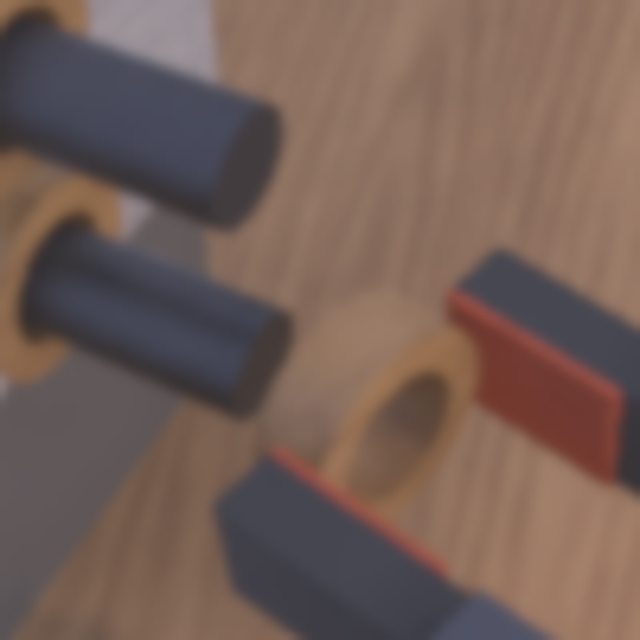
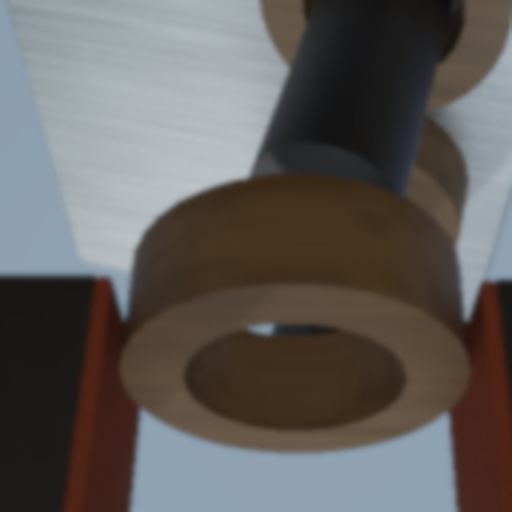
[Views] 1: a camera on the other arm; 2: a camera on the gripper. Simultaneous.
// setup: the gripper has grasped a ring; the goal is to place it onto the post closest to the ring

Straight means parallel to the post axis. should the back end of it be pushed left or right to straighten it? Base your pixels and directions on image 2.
left
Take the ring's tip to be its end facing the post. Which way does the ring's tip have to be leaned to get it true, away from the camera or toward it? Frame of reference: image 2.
Away
